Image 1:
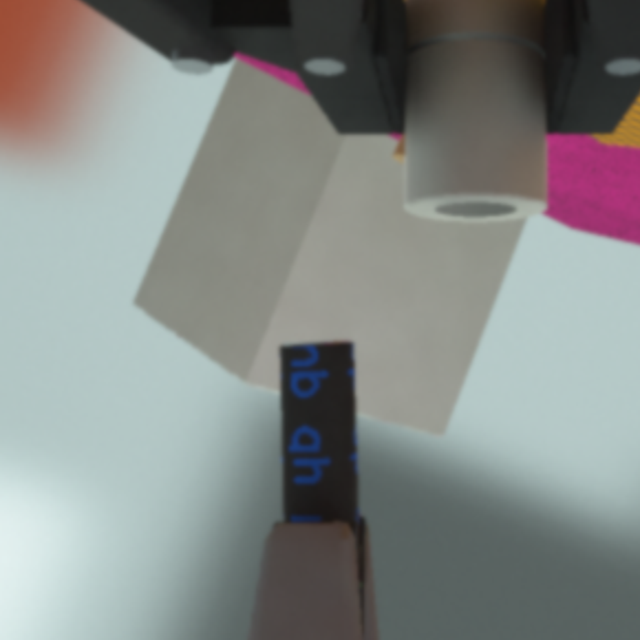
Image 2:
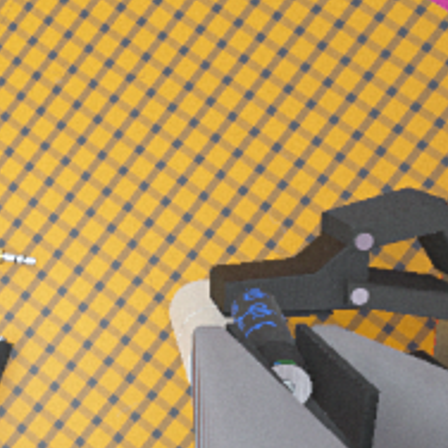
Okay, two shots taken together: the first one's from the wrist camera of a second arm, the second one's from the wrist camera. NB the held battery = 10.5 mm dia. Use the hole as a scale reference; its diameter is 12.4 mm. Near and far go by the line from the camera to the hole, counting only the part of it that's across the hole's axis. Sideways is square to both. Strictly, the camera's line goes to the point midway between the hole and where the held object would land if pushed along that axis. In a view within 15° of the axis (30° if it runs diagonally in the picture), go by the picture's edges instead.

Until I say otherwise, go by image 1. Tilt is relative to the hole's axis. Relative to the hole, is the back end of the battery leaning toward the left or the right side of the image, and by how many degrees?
Toward the right side, 3 degrees
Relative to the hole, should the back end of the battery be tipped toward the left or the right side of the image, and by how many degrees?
Toward the left side, 3 degrees
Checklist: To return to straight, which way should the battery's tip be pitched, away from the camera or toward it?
The tip should be pitched 3° away from the camera.
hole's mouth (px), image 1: (475, 209)
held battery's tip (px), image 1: (317, 342)
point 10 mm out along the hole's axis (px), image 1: (476, 277)
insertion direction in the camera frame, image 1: [0.00, -0.99, 0.17]
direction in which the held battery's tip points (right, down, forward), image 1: [-0.04, -0.99, 0.11]
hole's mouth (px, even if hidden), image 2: (227, 369)
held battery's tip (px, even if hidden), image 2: (254, 309)
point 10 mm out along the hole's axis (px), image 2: (233, 383)
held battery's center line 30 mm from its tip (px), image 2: (273, 358)
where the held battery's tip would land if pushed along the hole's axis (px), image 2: (239, 287)
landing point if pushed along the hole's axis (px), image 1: (320, 207)
